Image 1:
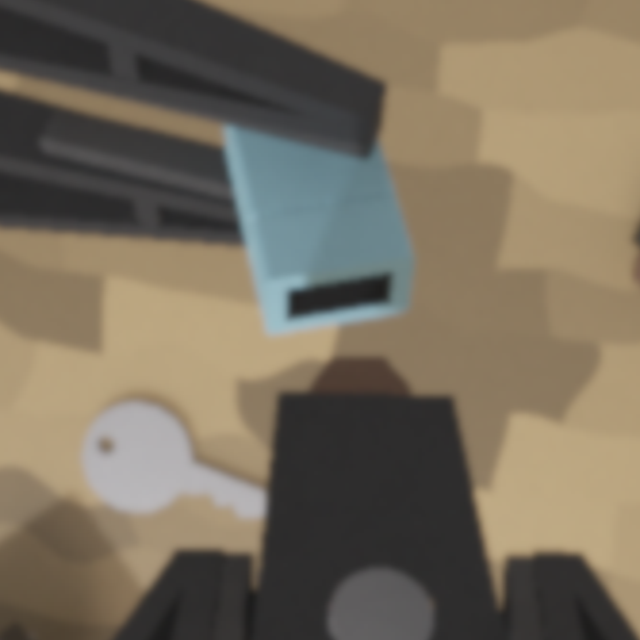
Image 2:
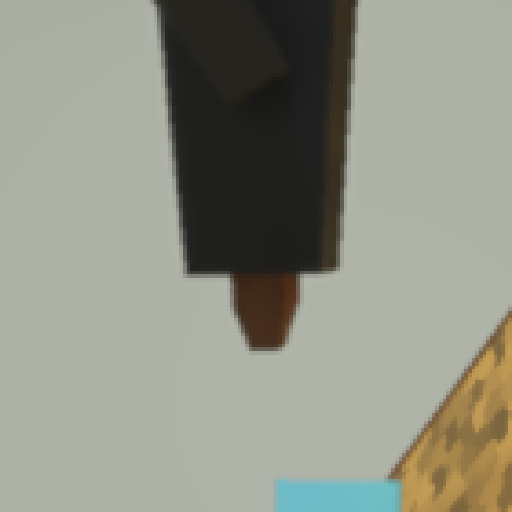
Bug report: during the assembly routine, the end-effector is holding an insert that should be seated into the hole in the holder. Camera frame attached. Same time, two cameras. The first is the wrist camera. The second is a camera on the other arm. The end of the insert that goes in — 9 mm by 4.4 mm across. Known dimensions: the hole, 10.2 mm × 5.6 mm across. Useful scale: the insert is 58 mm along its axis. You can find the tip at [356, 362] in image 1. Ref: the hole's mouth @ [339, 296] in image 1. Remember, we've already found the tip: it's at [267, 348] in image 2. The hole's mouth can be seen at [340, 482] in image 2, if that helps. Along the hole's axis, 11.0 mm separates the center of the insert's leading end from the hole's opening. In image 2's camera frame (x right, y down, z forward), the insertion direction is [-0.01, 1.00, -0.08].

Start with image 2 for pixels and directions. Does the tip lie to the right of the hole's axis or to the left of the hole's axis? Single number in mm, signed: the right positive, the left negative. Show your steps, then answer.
Tip at [267, 348], hole at [340, 482]
Gap along the axis ≈ 11.0 mm
Pushed straight in, it lands at [265, 481]
Its miss has a component of 75.6 px to the left
Scale that way ≈ 12.19 px/mm
Offset = 75.6 / 12.19 = 6.2 mm
=> -6.2
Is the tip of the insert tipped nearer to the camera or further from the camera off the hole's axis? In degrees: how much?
11° further
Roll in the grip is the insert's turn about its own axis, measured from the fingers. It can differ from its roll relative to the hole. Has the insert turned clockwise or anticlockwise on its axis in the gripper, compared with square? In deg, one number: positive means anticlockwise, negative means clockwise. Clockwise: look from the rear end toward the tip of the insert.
-7
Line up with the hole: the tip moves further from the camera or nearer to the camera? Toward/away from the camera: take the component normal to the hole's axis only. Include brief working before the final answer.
Image 2: tip at [267, 348], hole at [340, 482]
Image 1: tip at [356, 362], hole at [339, 296]
Let g be the gap along the axis, d the offset away from image 2's camera, and s the offset to the right in image 2
s ≈ -6.2 mm
In image 2 it looks 11.0 mm out along the axis: 1.0 g - 0.02 d = 11.0
In image 1 it looks 0.0 mm across the axis (right is positive): 0.99 d - 0.12 s = 0.0
Solving: g = 11.0 mm, d = -0.8 mm
=> Further
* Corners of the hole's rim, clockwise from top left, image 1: [287, 289], [392, 272], [389, 303], [287, 320]
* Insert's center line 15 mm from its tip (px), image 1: [363, 513]
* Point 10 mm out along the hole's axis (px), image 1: [362, 385]
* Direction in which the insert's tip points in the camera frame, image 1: [-0.06, -0.84, 0.54]
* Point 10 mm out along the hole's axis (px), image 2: [342, 362]
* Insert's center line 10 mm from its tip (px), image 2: [265, 226]
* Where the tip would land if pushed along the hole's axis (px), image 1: [331, 263]
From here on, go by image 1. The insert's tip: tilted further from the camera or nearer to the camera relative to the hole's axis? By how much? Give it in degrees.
3° further
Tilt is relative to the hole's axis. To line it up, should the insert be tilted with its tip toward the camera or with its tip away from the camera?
Tilt it 3° with its tip toward the camera.
